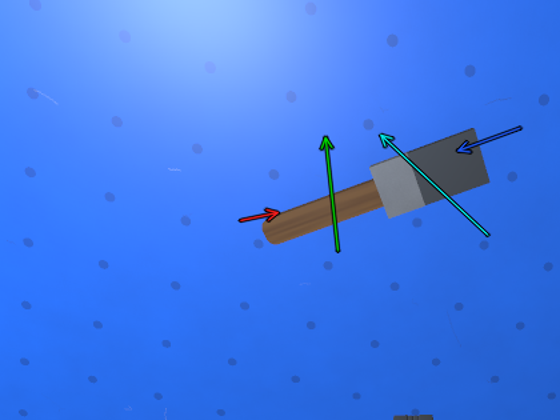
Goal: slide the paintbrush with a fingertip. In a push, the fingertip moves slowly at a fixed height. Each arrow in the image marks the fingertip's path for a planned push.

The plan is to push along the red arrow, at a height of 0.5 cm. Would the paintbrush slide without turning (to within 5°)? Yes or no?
Yes
